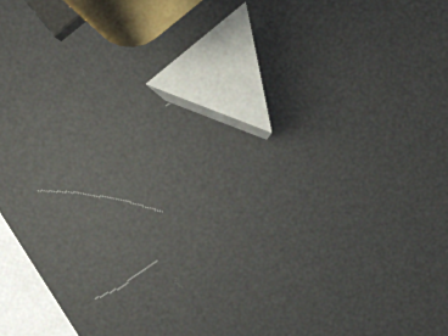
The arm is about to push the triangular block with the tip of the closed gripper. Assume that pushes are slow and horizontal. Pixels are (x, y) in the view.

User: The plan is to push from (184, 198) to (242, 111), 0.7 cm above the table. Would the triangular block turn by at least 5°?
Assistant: Yes
